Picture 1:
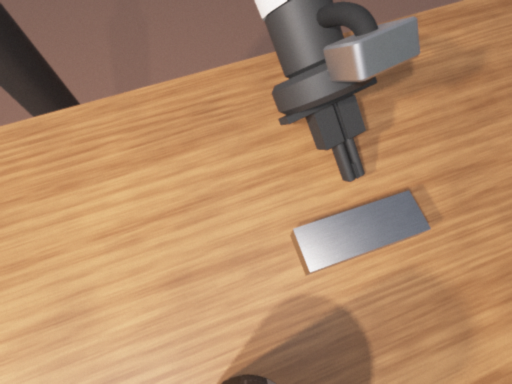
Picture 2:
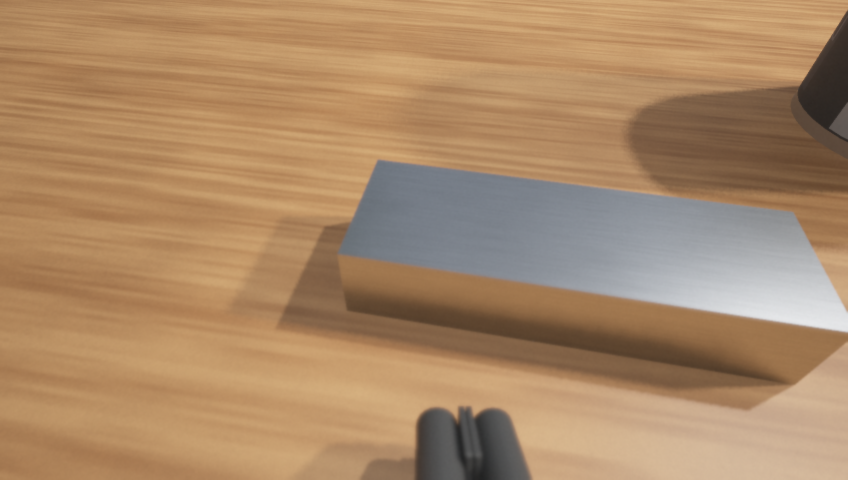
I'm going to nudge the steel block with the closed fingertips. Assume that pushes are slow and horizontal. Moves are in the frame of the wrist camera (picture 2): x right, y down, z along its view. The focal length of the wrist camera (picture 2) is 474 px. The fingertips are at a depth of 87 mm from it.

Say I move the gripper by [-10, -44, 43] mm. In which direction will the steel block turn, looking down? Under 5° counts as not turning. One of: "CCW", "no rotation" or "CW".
CW

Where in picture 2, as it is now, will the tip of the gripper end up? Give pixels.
[414, 215]
